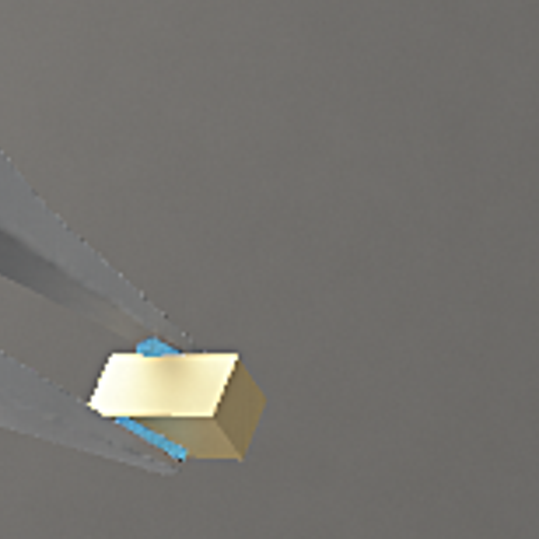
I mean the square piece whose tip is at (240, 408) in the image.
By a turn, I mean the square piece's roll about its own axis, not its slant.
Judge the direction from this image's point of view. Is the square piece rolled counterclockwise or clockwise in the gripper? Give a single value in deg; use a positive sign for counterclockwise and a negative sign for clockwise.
-6

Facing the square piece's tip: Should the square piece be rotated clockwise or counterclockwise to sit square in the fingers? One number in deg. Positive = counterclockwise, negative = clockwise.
6
